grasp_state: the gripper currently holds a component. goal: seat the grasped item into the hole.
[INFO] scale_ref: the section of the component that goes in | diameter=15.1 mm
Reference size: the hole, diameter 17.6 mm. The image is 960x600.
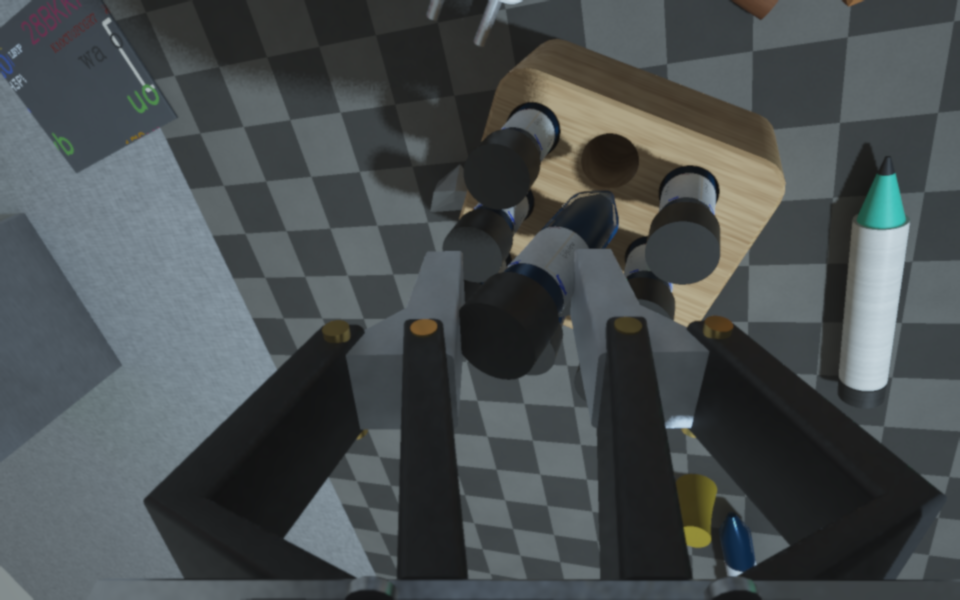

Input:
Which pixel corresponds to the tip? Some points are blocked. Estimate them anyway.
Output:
(607, 196)
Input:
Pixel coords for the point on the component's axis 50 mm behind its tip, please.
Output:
(533, 290)
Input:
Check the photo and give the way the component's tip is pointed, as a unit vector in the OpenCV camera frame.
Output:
[0.47, -0.53, 0.71]
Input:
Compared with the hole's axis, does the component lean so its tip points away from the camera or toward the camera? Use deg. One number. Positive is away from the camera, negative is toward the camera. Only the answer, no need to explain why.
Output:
-4
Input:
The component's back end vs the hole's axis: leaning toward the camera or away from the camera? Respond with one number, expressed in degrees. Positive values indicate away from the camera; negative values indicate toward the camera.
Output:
4
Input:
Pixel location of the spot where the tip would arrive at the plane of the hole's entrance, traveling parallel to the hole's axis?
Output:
(619, 165)
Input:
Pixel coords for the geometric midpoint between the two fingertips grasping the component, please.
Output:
(518, 284)
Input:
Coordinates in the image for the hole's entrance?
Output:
(609, 161)
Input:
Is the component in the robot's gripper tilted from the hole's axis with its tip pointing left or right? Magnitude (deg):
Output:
Right, 9°
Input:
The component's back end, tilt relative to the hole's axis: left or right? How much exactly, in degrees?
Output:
Left, 9°
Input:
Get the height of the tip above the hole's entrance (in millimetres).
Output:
24 mm
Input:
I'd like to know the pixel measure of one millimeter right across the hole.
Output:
3.3
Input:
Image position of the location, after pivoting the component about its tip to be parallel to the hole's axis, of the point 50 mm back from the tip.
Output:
(571, 293)
